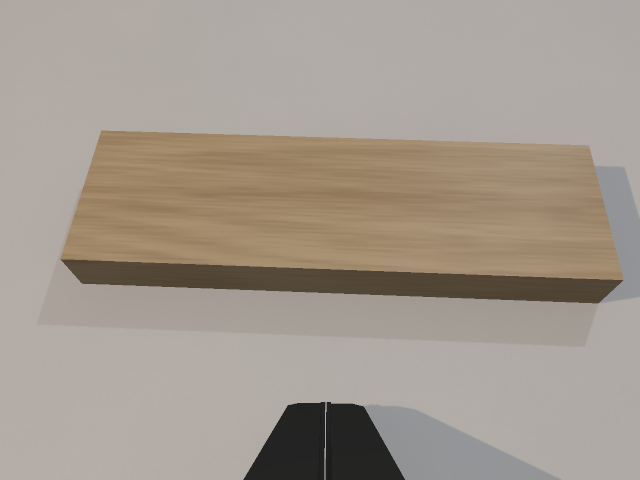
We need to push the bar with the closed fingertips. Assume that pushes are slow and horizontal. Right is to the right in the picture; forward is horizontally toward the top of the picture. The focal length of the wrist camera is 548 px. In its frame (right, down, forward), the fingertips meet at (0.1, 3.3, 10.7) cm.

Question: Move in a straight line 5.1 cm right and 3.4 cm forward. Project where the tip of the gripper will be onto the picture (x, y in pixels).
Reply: (550, 256)

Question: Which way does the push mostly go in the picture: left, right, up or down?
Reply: right

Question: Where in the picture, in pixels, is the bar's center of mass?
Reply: (339, 213)

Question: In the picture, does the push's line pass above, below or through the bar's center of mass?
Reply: Below it

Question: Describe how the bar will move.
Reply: It slides, and turns counterclockwise by about 5° (seen from above).
